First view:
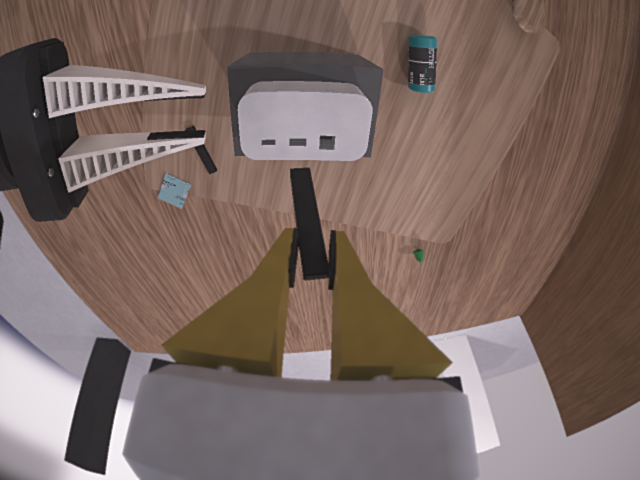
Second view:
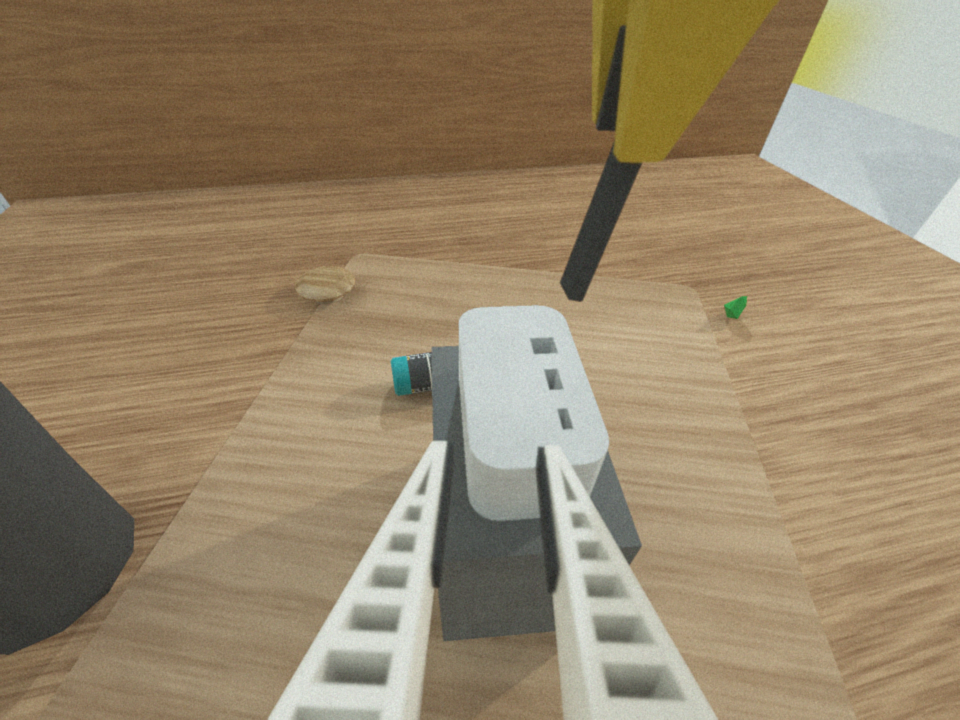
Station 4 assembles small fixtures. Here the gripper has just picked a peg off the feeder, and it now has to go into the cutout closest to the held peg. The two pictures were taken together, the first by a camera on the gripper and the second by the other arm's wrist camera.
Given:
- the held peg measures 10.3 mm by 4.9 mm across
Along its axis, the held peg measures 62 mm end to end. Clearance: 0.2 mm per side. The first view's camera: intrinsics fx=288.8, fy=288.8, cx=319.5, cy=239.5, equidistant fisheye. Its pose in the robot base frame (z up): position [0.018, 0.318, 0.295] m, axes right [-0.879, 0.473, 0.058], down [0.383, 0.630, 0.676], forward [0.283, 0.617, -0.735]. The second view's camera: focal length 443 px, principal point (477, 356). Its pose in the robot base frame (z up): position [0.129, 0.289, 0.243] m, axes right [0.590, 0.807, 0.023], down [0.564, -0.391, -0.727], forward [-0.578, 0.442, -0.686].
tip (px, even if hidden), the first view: (299, 170)
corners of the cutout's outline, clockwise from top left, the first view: (289, 138), (306, 138), (306, 146), (289, 146)

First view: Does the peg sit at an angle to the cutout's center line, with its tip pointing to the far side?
no

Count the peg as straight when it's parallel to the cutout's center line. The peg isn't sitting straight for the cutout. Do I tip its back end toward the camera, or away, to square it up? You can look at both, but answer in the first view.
Toward
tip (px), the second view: (570, 293)
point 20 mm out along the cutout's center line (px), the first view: (297, 155)

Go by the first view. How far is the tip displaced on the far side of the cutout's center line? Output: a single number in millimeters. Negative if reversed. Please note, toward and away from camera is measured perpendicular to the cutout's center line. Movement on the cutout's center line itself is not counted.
+0.2

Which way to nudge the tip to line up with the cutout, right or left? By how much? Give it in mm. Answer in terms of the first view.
1.3 mm left

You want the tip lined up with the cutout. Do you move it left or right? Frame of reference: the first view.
left

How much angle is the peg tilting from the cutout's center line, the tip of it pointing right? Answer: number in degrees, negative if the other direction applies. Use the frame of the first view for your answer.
-6

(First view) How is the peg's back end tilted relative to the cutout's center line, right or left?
right
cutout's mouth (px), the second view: (553, 379)
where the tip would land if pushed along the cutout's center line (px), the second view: (553, 376)
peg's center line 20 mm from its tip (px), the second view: (594, 233)
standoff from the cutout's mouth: 37.2 mm
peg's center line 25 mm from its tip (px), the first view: (305, 206)
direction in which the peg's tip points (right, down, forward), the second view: [-0.23, 0.79, 0.57]
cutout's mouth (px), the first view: (297, 142)
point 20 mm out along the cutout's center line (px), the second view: (561, 338)
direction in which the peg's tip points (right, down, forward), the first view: [-0.15, -0.82, 0.56]
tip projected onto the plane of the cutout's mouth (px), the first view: (299, 142)
